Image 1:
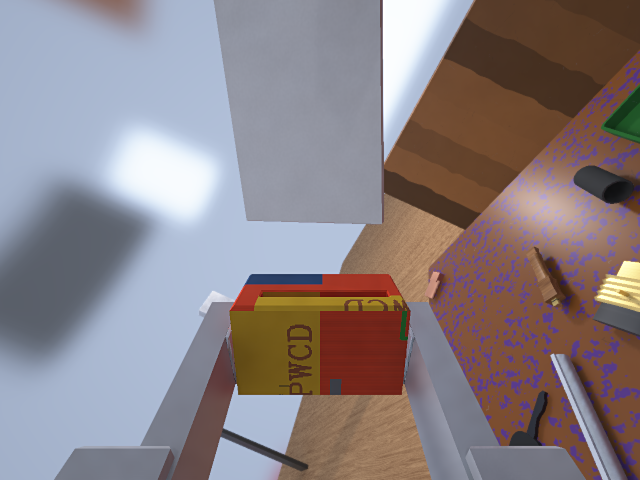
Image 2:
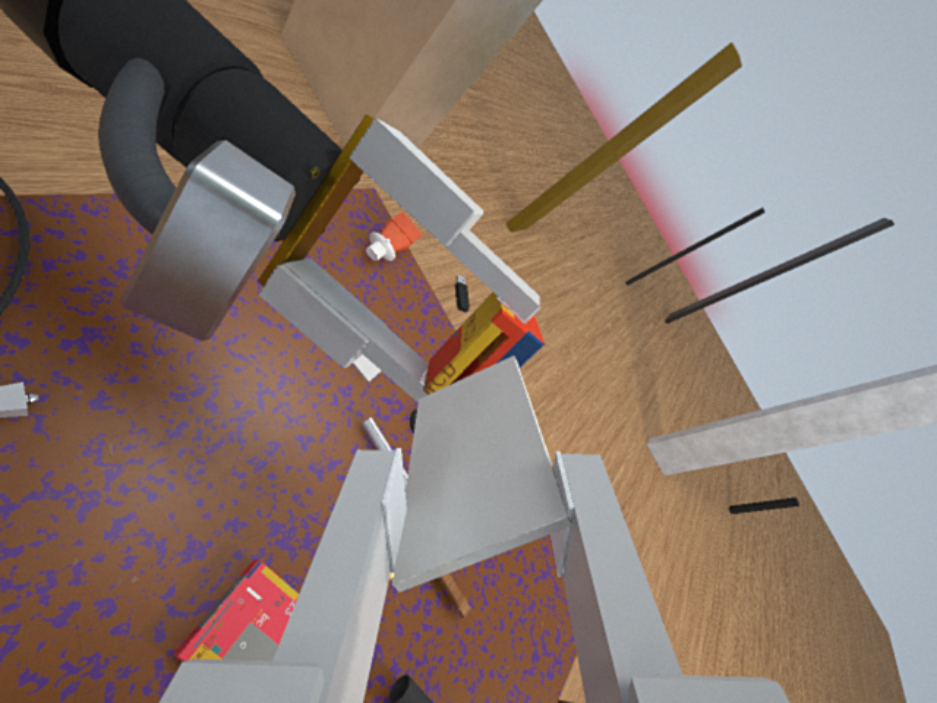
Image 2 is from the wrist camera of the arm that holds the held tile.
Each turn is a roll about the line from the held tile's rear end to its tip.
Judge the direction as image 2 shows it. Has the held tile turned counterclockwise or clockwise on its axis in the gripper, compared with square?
counterclockwise
